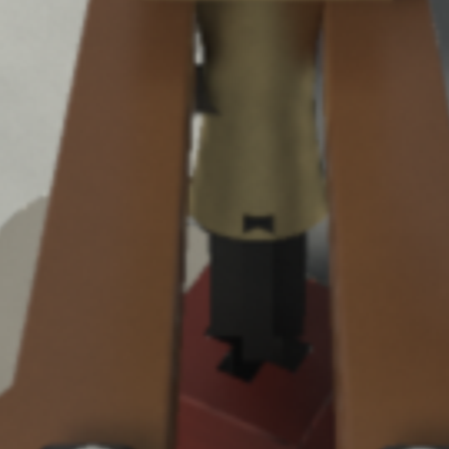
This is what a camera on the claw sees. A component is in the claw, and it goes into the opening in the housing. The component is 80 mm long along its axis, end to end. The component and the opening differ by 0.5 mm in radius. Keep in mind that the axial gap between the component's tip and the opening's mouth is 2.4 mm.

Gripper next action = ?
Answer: Tilt the component's tail end 3° to the near side, pivoting on its tip. Roll it 28° clockwise, as seen from its tail end. Then push it straight in.
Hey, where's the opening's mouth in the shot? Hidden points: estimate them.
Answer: [258, 339]
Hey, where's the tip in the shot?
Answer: [257, 326]
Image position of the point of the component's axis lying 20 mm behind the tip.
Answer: [258, 192]
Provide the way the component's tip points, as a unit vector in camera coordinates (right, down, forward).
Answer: [-0.01, 0.82, 0.57]
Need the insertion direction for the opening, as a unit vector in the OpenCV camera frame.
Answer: [0.00, 0.79, 0.61]
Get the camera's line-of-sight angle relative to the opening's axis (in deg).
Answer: 39°
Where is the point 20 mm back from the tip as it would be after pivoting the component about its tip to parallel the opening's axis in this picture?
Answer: [255, 199]
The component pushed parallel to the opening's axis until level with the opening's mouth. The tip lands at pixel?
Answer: [257, 340]
